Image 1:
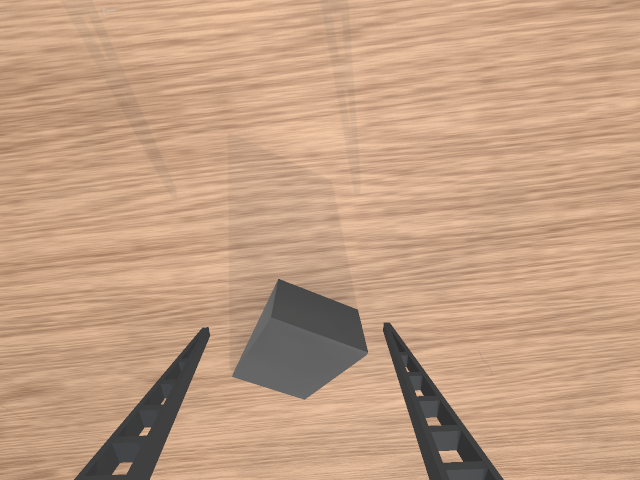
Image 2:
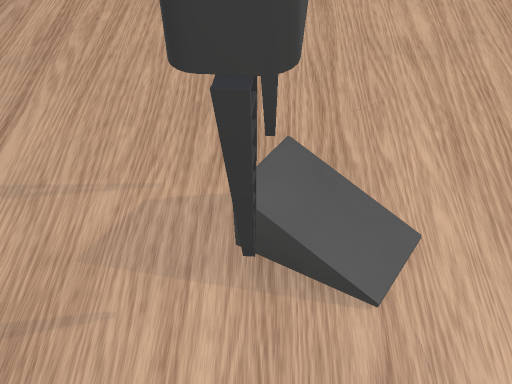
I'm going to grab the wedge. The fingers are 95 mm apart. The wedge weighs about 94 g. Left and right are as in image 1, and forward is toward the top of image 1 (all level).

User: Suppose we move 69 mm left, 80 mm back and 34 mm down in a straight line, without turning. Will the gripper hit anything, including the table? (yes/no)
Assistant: yes
